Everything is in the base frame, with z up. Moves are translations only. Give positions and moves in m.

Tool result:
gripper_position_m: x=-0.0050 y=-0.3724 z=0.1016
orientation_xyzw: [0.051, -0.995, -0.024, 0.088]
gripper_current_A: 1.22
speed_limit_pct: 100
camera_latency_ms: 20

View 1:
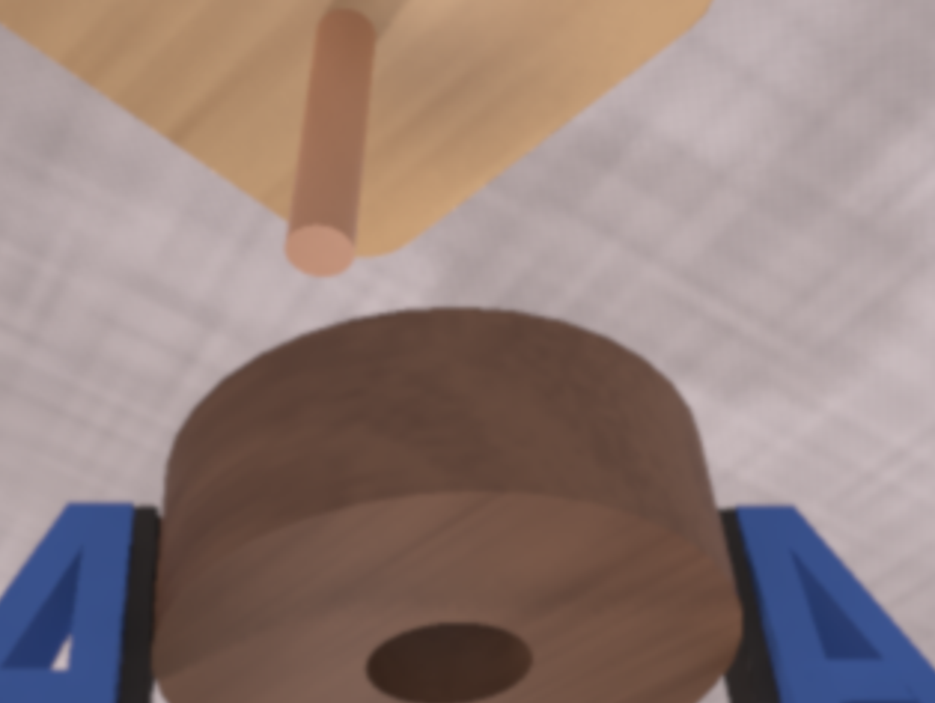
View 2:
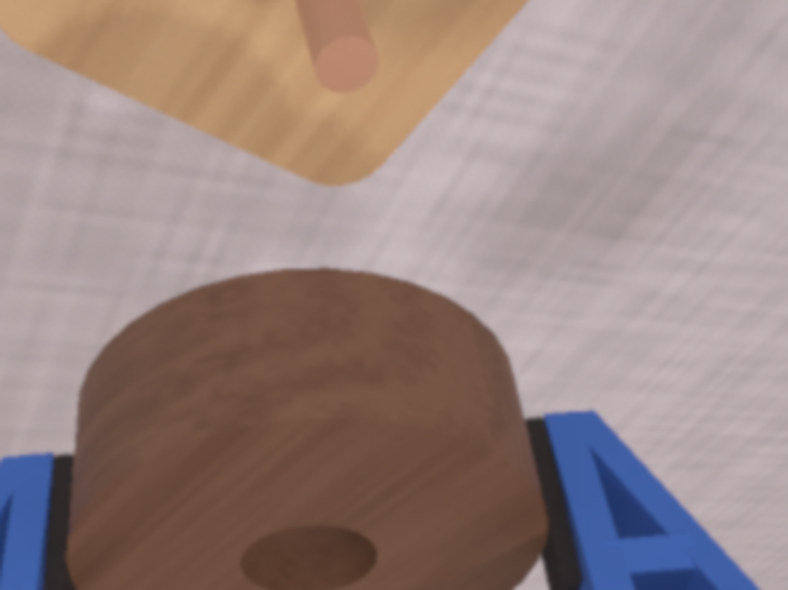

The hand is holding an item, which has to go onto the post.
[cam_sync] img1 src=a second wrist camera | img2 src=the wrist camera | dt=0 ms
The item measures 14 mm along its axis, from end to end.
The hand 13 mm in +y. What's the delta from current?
x=0.0000 y=0.0130 z=0.0000
